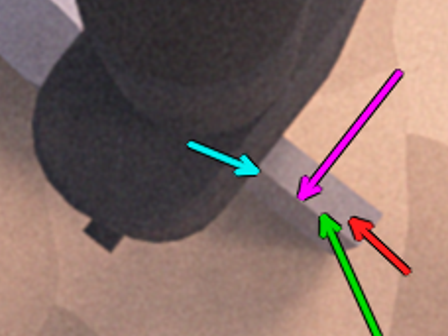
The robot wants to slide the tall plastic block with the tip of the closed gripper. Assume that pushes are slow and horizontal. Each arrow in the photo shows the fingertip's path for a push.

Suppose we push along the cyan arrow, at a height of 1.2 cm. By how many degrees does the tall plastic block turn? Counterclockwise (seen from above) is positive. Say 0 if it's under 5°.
0
